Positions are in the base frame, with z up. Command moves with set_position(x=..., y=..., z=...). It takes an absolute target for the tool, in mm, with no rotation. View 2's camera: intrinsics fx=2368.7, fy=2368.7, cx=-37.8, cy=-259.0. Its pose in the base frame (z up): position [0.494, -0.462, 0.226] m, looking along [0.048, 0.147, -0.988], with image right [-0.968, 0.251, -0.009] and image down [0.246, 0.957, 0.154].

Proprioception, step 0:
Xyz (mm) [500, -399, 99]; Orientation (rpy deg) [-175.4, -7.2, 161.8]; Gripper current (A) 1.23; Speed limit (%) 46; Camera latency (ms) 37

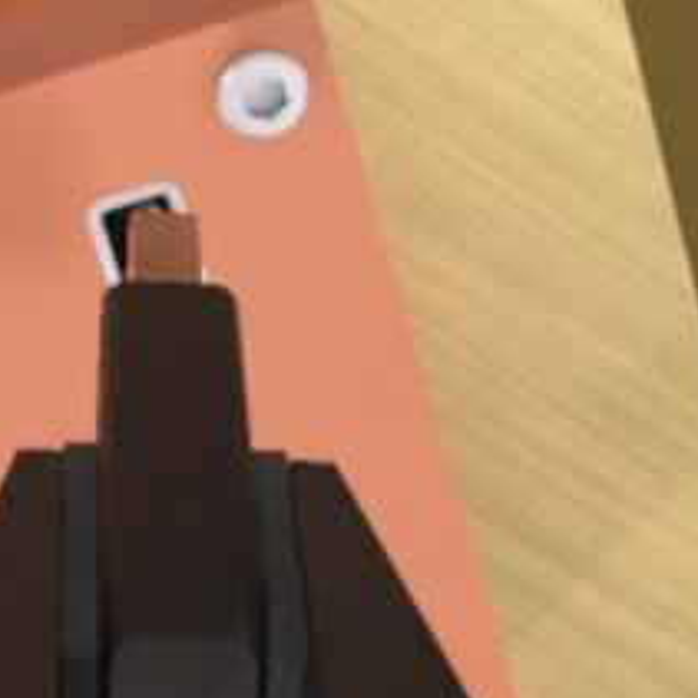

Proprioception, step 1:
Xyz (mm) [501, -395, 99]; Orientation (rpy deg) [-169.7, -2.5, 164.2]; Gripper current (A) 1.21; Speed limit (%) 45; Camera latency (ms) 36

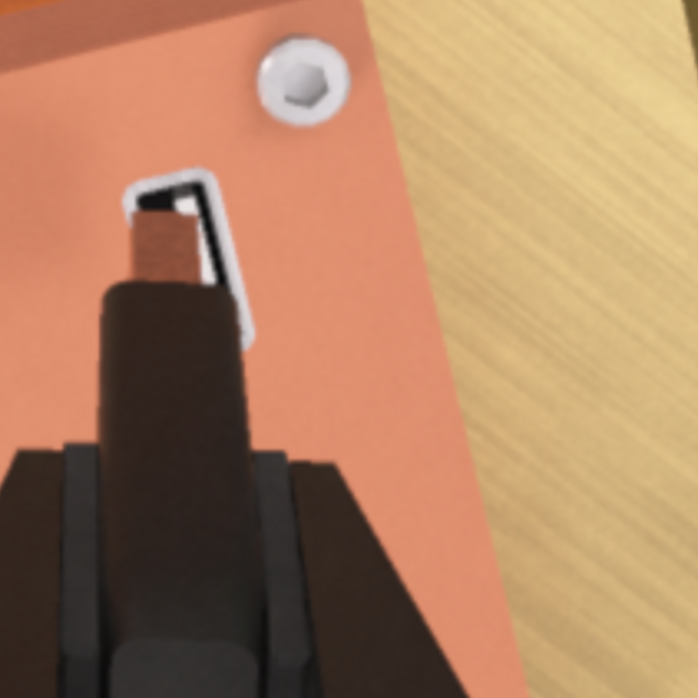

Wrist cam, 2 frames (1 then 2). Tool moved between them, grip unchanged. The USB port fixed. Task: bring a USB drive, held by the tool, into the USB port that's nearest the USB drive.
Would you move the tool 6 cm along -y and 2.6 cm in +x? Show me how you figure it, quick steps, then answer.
Now at [501, -395, 99]
Move by [26, -60, 0]
x: 501 + 26 = 527
y: -395 - 60 = -455
z: 99 + 0 = 99
Answer: set_position(x=527, y=-455, z=99)
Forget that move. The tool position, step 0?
[500, -399, 99]
